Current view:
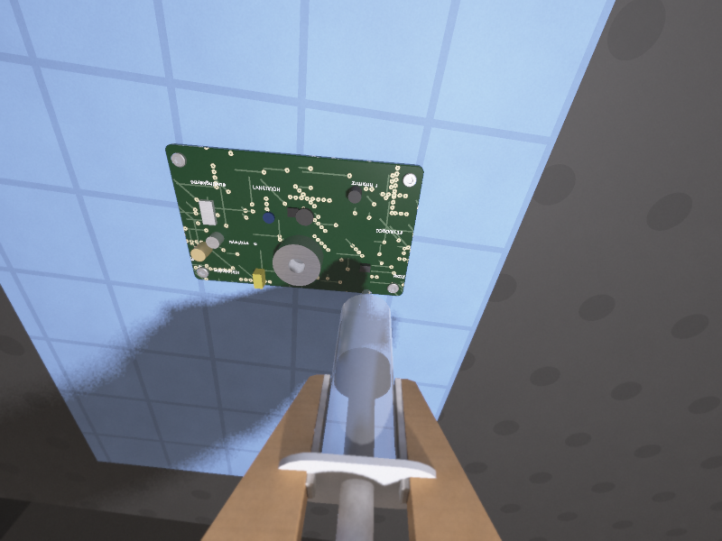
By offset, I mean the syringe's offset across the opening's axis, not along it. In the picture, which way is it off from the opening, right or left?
right

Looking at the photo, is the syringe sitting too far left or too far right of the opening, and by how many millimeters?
Too far right, 31 mm

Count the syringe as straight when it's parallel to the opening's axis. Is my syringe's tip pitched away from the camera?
No.
